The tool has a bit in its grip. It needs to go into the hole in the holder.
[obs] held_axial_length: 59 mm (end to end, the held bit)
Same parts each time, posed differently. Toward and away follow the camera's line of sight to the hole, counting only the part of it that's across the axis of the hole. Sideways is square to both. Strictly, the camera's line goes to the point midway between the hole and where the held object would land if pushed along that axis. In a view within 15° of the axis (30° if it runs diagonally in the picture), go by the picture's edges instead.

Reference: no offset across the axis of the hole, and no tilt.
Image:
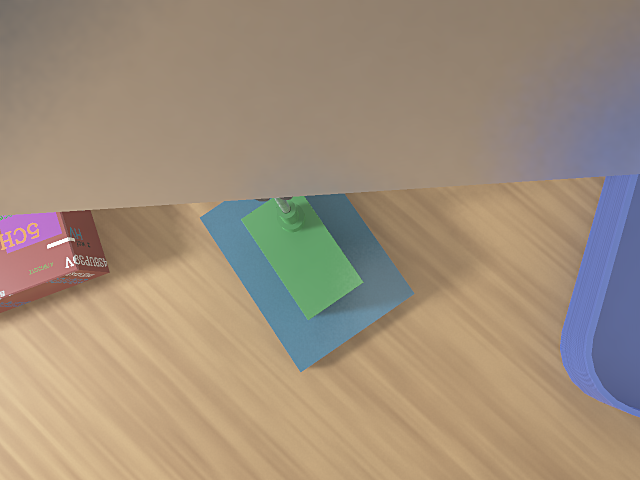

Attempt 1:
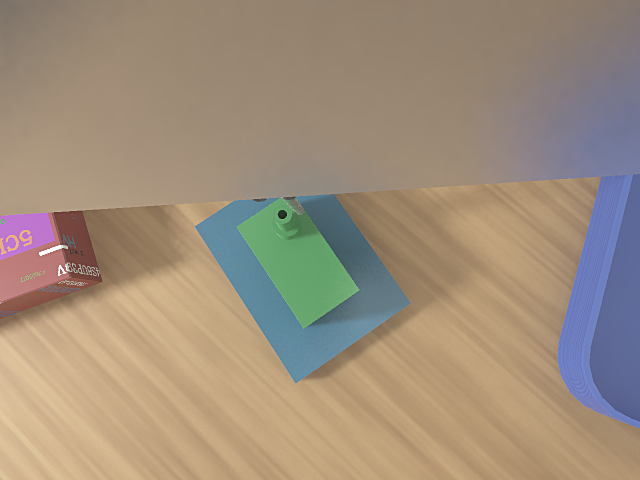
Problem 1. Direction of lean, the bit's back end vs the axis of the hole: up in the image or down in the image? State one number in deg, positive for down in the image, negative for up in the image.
1
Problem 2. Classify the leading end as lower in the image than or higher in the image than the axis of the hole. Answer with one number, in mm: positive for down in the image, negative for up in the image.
-1.2
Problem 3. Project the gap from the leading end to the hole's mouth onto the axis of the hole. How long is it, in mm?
Hard to tell from nearly end-on: probably 0 to 5 mm. A look from the side would settle it.

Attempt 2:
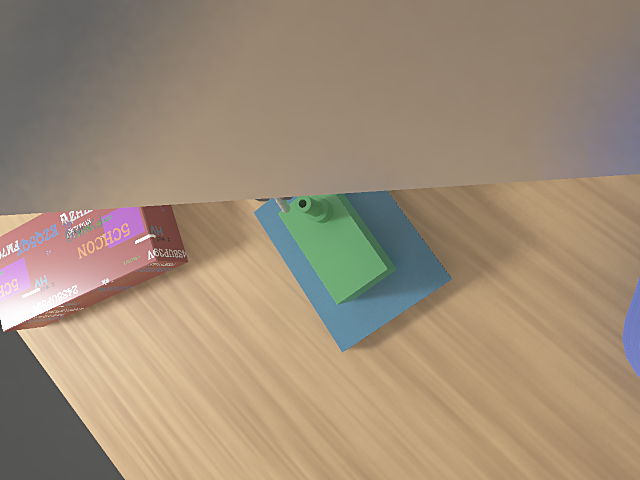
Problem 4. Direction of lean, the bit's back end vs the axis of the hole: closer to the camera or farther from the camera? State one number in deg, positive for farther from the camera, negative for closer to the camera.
-15
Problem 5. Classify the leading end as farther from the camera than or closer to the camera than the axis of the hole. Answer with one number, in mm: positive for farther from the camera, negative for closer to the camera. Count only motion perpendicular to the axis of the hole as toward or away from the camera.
-1.5
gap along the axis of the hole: 16.5 mm

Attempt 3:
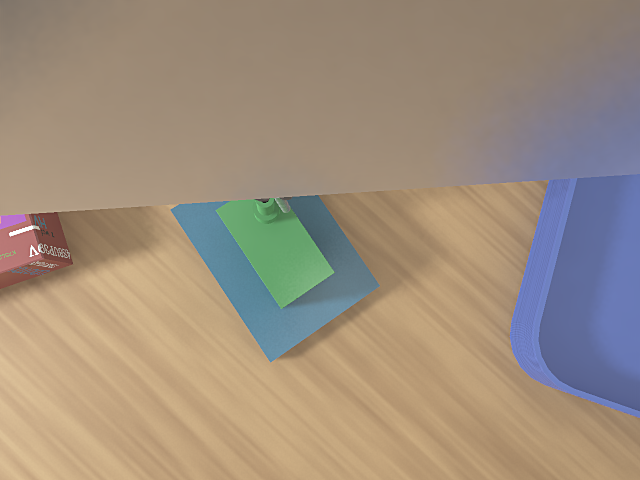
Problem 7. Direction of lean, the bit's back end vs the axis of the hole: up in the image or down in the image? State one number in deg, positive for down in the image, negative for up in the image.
1
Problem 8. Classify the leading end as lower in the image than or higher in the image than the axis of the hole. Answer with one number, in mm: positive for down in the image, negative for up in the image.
5.1
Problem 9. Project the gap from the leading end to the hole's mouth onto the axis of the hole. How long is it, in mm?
Hard to tell from nearly end-on: probably 0 to 11 mm. A look from the side would settle it.

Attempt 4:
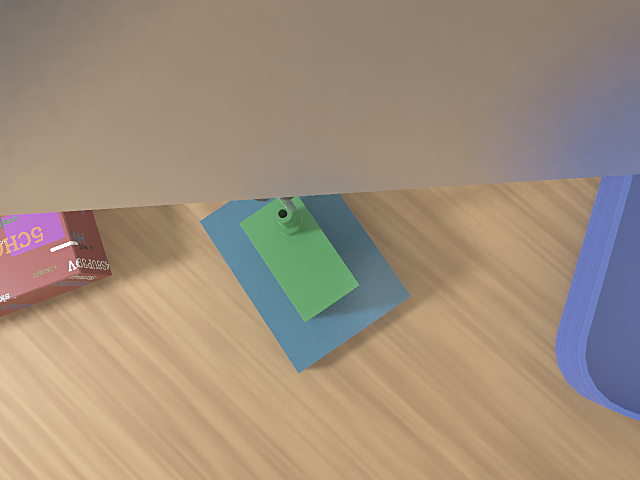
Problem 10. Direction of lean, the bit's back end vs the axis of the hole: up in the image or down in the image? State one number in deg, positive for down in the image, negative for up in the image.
0
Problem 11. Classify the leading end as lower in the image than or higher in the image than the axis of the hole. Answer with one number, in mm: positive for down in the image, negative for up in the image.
-1.2
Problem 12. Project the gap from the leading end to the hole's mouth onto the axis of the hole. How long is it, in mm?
Hard to tell from nearly end-on: probably 0 to 8 mm. A look from the side would settle it.
